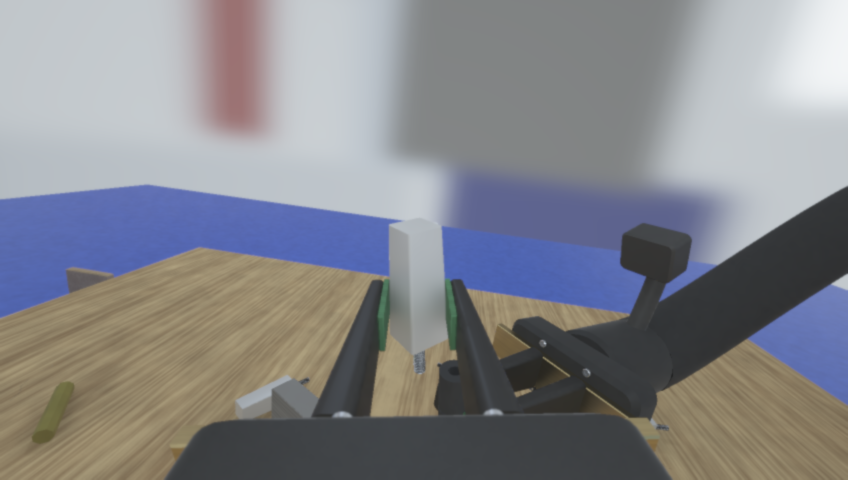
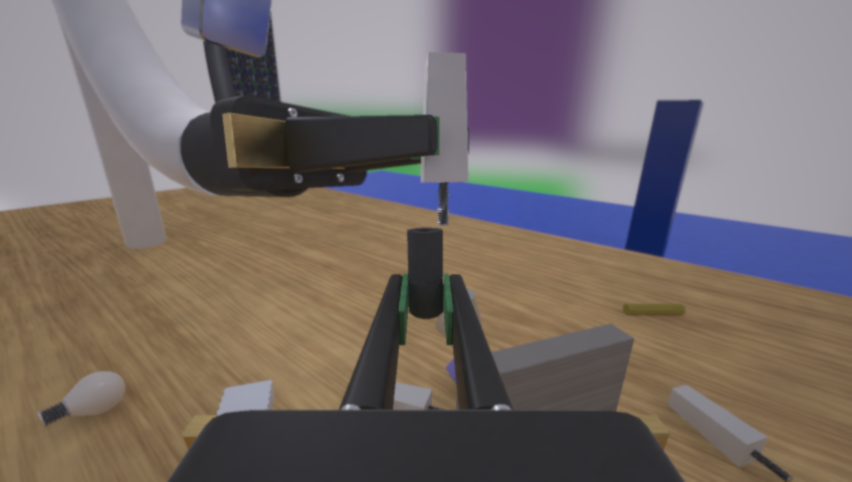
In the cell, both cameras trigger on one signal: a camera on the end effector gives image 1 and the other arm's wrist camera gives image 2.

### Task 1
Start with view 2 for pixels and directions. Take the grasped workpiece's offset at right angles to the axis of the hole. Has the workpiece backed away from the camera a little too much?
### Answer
Yes

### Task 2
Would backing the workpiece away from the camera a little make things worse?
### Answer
Yes

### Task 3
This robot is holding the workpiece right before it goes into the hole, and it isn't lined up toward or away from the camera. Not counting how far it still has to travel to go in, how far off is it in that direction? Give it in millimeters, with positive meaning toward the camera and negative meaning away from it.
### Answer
-15.6 mm

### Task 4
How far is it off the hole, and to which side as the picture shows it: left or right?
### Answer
8.8 mm to the right
